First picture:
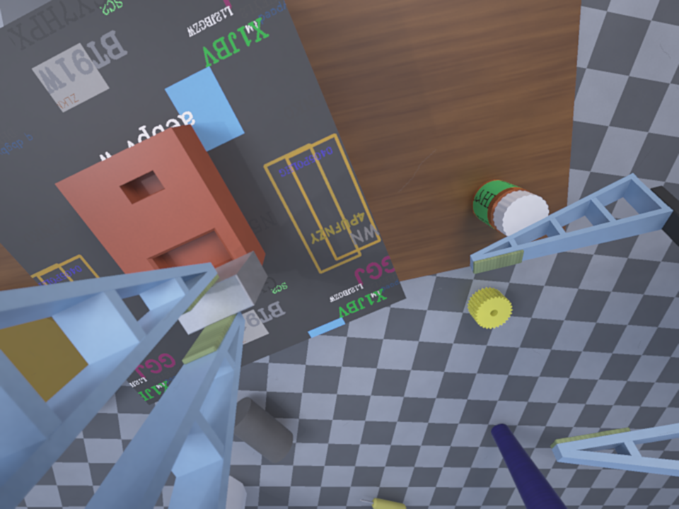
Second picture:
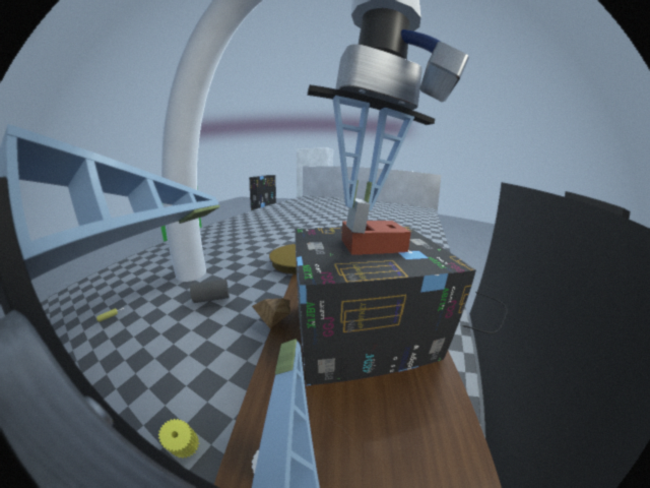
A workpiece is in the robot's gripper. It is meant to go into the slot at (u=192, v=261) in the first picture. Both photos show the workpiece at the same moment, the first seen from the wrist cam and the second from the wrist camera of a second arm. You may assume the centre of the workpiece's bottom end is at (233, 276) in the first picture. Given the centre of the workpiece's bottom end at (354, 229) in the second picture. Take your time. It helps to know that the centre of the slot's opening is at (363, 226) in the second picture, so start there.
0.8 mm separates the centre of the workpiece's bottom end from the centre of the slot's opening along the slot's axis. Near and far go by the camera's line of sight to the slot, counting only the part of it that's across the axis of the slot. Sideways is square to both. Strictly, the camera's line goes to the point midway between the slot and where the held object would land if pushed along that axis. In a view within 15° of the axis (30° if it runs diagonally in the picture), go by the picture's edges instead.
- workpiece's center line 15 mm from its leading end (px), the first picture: (221, 291)
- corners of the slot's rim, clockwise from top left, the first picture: (150, 260), (213, 231), (233, 263), (172, 290)
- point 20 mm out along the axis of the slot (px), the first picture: (173, 288)
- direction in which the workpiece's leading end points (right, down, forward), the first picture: [-0.04, -0.28, 0.96]
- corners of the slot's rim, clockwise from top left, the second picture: (352, 223), (365, 223), (374, 230), (360, 230)
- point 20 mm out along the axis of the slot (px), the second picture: (364, 205)
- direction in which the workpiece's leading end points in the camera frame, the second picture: [-0.14, 0.92, 0.36]
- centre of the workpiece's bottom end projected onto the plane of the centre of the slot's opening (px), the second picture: (354, 230)
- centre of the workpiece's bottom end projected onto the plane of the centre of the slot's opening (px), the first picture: (234, 275)
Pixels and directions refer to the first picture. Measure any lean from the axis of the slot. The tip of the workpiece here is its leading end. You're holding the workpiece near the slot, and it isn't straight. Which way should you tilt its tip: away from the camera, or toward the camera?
toward
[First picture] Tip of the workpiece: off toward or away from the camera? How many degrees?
Away, 4°
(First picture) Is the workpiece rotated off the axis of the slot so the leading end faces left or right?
right
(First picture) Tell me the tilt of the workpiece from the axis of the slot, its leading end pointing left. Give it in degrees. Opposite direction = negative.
-6
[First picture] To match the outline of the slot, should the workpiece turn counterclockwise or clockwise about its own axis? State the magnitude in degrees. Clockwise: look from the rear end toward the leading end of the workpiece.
1° clockwise
